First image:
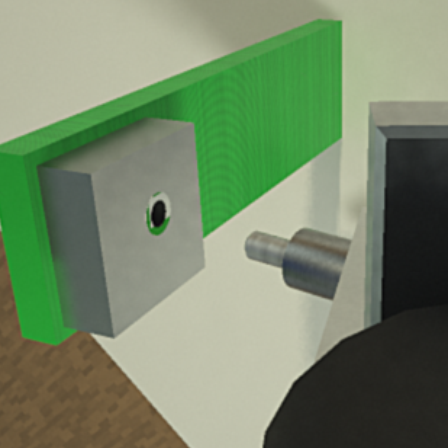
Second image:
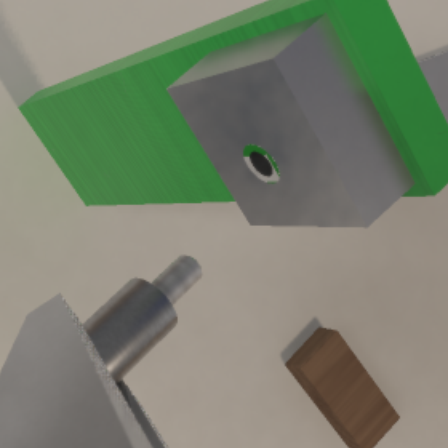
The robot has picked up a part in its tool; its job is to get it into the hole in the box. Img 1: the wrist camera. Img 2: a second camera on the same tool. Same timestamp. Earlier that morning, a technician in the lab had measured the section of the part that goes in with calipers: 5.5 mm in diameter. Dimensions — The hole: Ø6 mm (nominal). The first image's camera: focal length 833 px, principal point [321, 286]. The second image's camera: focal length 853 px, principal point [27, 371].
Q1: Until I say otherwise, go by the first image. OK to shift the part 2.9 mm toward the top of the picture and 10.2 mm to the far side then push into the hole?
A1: No. Tilt the part's rear end 5° toward the top of the picture and 7° to the far side, pivoting on its tip. Then make that move, and guide it straight in.
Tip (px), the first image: [250, 244]
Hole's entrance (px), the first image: [158, 213]
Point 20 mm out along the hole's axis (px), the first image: [242, 227]
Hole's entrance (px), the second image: [261, 164]
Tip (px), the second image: [192, 264]
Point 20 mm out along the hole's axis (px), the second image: [187, 229]
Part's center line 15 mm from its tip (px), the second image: [136, 318]
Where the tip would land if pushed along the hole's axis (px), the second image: [299, 169]
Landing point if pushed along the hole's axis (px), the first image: [128, 223]
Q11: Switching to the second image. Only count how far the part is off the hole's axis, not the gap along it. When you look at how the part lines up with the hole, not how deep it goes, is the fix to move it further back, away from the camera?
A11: Yes
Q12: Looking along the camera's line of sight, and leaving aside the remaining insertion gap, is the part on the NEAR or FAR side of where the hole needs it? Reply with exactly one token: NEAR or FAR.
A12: NEAR
